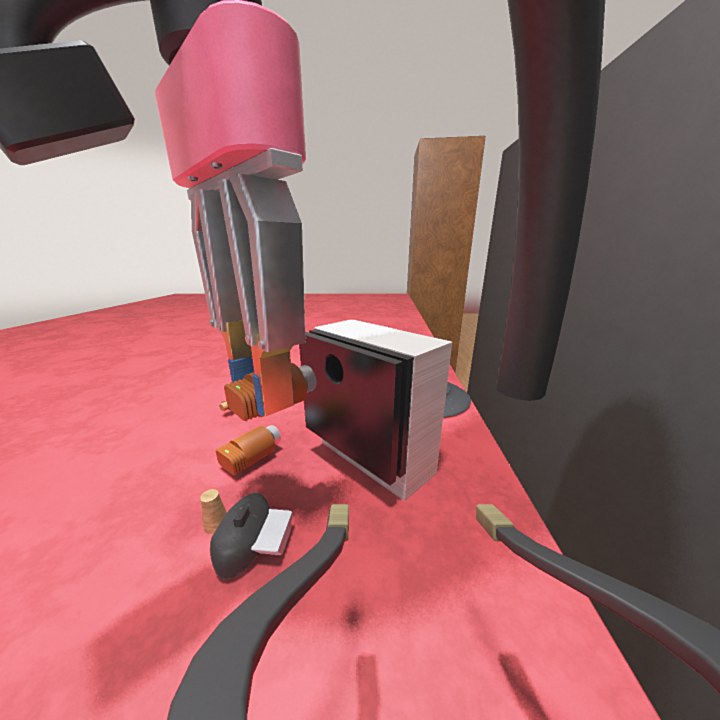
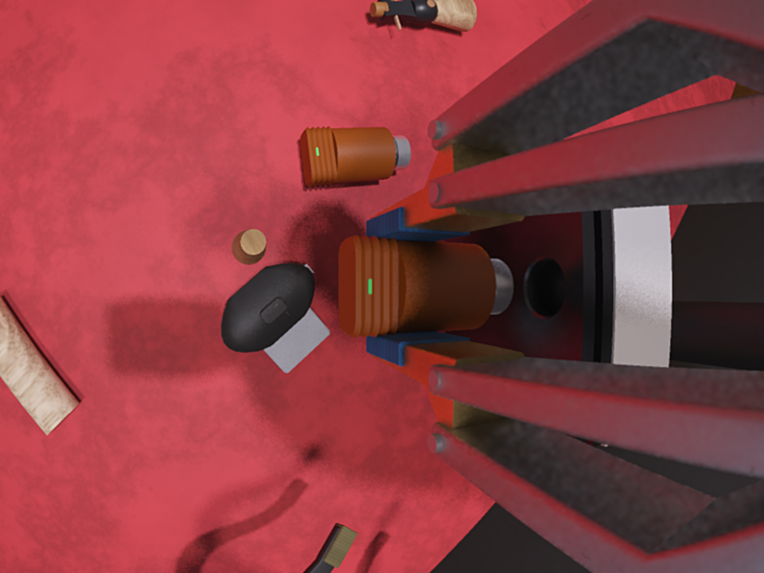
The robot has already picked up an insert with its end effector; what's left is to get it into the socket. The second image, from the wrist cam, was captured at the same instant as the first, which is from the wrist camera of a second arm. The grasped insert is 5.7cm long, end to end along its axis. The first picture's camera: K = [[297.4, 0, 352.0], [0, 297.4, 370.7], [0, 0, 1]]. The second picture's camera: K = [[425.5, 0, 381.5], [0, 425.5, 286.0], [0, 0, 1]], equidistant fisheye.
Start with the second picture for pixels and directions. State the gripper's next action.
It's lined up and straight, so slide it straight in.
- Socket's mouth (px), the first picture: (333, 369)
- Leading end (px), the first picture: (308, 377)
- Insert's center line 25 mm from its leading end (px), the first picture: (279, 387)
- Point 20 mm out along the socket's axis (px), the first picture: (313, 376)
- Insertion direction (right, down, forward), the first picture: [0.73, -0.26, 0.63]
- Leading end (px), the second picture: (496, 286)
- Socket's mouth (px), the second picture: (543, 287)
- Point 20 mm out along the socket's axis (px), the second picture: (505, 287)
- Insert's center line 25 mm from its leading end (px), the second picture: (438, 286)
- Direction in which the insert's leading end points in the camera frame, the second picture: [0.92, 0.00, 0.38]
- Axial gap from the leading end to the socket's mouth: 23.7 mm
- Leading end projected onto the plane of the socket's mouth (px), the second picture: (542, 286)
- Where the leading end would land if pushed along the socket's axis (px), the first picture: (333, 369)
